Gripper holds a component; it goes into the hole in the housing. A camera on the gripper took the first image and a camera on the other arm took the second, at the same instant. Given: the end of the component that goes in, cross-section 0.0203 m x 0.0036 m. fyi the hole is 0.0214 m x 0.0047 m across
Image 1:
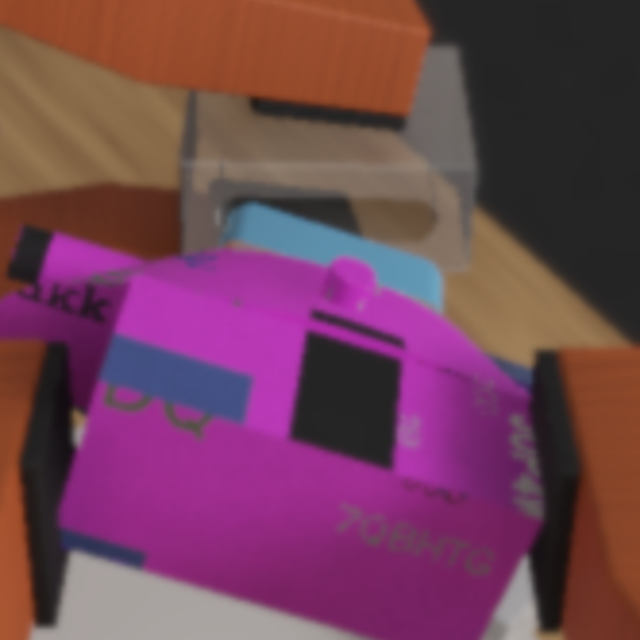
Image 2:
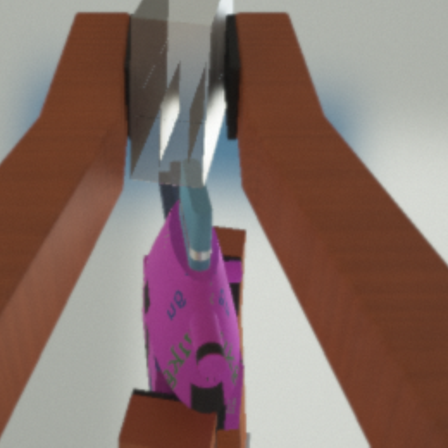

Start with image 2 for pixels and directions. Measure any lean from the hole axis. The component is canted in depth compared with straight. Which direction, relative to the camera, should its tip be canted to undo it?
Toward the camera

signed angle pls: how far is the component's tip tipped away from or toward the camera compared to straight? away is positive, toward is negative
+5°

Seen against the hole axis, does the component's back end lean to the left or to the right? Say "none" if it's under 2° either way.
none

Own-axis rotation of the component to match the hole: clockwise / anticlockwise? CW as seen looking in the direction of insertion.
Anticlockwise

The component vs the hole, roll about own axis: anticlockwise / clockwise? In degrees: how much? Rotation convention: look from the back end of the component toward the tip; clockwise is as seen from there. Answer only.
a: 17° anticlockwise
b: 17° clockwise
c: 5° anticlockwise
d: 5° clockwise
b

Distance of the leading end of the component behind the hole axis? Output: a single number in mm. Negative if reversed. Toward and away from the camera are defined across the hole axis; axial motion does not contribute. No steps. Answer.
0.3

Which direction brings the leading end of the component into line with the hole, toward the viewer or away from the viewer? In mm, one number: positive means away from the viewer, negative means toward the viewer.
-0.3

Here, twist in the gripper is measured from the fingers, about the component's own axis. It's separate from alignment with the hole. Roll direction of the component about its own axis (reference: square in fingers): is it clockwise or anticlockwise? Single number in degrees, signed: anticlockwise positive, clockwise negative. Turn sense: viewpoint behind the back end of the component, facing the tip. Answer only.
-17
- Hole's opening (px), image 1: [326, 219]
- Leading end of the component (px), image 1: [335, 247]
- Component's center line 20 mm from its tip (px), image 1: [316, 370]
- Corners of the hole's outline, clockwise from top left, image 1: [217, 196], [436, 199], [434, 242], [217, 239]
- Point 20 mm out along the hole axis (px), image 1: [327, 332]
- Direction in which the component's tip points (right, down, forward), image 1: [0.08, -0.57, 0.82]
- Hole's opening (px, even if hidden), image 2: [182, 137]
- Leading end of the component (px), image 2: [196, 184]
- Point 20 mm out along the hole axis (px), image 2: [179, 230]
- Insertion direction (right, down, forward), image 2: [0.04, -0.91, -0.42]
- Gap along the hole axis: 10.0 mm
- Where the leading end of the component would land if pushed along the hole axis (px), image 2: [198, 137]
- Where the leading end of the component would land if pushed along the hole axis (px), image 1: [334, 195]

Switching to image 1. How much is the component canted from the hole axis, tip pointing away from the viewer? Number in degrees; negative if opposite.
0

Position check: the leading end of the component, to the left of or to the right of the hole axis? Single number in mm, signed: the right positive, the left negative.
0.8

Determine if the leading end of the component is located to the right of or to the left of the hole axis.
Right
